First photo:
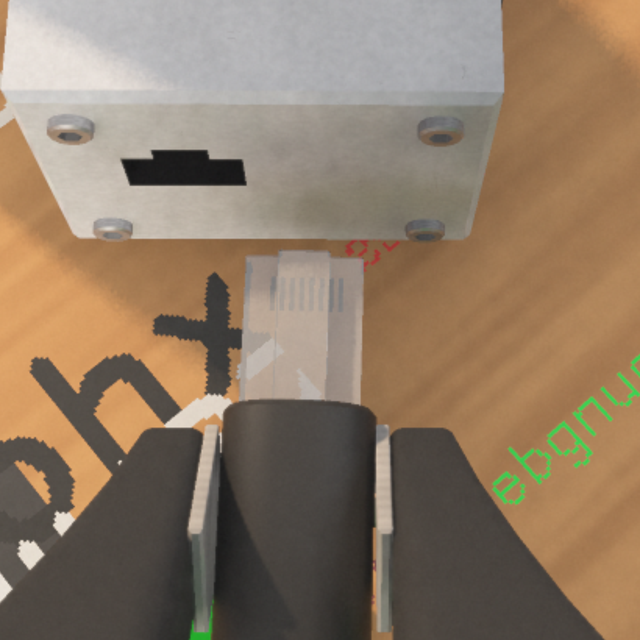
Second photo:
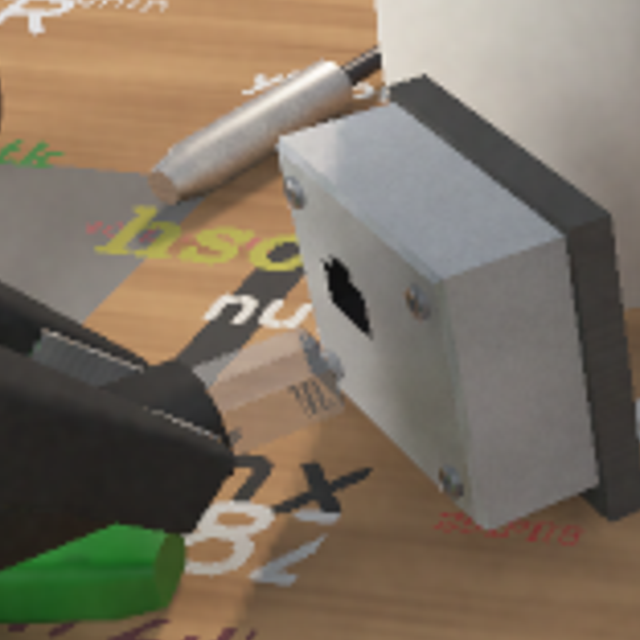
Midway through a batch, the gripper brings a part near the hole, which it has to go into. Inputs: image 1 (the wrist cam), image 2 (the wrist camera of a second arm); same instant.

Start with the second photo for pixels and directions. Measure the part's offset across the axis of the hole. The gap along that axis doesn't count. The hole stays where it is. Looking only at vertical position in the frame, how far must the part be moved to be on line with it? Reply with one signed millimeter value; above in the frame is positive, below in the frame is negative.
+7 mm

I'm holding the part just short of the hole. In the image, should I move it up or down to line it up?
up

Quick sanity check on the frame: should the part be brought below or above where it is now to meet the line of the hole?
Above

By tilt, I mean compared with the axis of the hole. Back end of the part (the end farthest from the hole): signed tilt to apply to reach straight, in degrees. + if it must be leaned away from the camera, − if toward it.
-3°

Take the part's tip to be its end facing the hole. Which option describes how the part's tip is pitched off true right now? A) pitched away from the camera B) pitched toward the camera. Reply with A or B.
B

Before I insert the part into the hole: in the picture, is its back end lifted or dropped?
Dropped

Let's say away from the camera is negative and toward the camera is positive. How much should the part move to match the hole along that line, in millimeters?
-10 mm

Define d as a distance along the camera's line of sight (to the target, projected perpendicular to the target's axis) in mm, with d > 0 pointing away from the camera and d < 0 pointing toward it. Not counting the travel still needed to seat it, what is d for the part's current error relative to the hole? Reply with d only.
-10

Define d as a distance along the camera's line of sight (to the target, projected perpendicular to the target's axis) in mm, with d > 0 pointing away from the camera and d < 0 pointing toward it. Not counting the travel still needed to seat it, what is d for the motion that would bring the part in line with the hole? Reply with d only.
10
